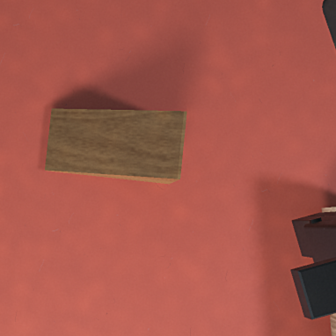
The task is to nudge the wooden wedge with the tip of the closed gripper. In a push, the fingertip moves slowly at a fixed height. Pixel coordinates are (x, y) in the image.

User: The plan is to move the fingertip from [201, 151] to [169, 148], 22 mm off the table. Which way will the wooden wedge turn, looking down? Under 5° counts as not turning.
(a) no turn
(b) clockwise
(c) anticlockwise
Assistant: a
